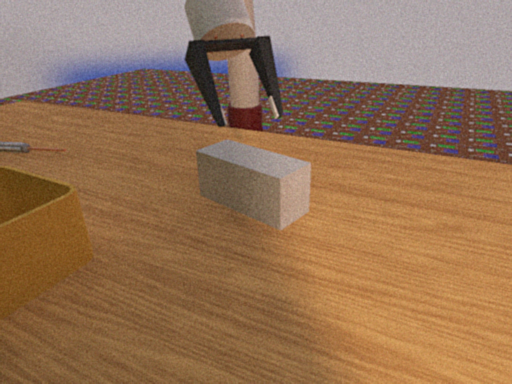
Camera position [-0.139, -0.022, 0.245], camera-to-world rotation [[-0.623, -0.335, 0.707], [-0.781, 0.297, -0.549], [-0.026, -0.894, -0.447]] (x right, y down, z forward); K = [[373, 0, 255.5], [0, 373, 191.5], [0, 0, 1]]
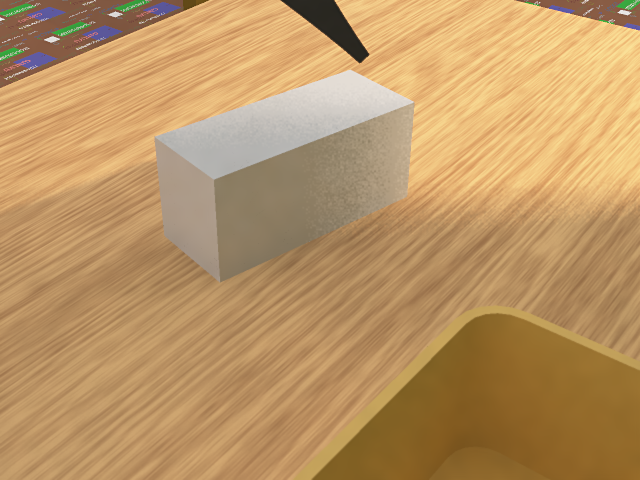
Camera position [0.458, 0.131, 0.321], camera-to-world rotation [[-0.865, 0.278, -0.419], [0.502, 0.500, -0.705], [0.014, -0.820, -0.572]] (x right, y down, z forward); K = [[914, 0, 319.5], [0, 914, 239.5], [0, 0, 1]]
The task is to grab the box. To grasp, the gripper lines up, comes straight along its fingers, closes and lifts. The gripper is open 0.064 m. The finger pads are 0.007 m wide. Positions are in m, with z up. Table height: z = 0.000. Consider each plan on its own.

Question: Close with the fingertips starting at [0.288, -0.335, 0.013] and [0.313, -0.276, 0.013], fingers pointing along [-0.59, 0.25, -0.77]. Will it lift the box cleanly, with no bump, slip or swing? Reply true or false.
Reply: false

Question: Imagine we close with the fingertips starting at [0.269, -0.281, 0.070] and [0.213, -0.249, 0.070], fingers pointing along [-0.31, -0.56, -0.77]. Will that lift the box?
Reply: No.
